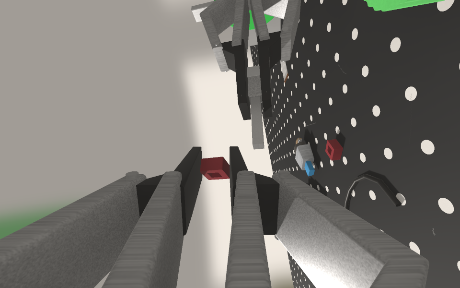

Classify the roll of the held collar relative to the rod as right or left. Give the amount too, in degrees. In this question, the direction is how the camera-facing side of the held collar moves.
Left, 5°

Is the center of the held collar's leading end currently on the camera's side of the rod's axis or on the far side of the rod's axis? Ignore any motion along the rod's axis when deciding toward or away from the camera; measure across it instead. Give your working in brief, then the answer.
Leading end at (216, 162), rod at (258, 146)
Gap along the axis ≈ 7.4 mm
Pushed straight on, it lands at (216, 152)
Its miss has a component of 5.9 px away from the camera
Scale that way ≈ 0.72 px/mm
Offset = 5.9 / 0.72 = 8.2 mm
Answer: Far side

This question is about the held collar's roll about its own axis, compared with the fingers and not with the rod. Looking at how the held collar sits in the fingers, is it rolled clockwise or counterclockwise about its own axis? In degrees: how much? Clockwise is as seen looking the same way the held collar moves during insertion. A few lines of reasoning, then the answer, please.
Across its leading end, its midline runs from (205, 163) to (227, 161)
Square in the fingers, that would run from (204, 161) to (227, 163)
So it's rolled about 19° counterclockwise
Answer: Counterclockwise, 19°

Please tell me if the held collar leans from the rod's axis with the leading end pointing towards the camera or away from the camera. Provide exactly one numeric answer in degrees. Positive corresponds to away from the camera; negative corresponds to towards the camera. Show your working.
Leading end at (216, 162)
10 mm back along its center line: (214, 177)
If it were straight, that would be at (215, 177)
The difference has a component of 0.1 px towards the camera
At about 0.57 px/mm, that's 0.1 / 0.57 = 0.2 mm
Its back end leans asin(0.2 / 10) = 1° that way, so its leading end points away from the camera
Answer: 1
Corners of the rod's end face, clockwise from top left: (252, 144), (263, 143), (264, 148), (253, 149)
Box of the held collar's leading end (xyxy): [200, 156, 230, 168]
